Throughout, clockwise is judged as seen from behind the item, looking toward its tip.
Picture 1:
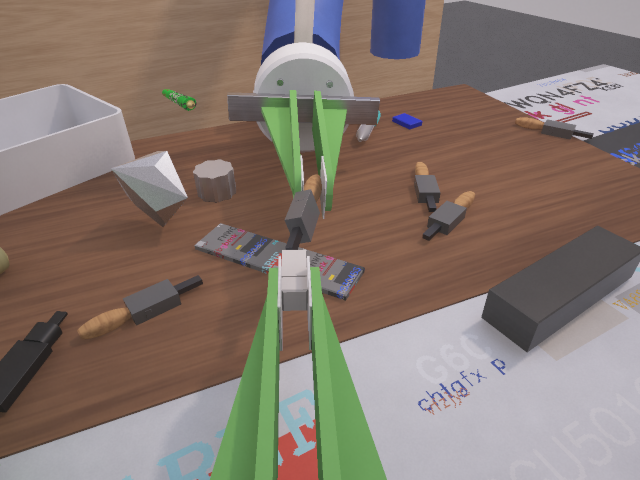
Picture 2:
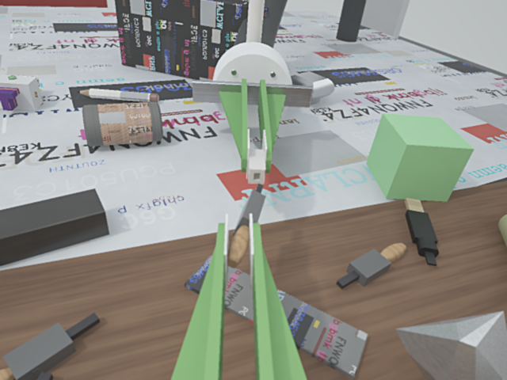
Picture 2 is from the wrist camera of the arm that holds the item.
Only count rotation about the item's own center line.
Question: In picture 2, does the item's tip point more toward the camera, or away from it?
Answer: away

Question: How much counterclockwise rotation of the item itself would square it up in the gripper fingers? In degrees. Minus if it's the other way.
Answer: 22

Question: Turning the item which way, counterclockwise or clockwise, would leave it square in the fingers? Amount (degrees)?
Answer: counterclockwise, 22°
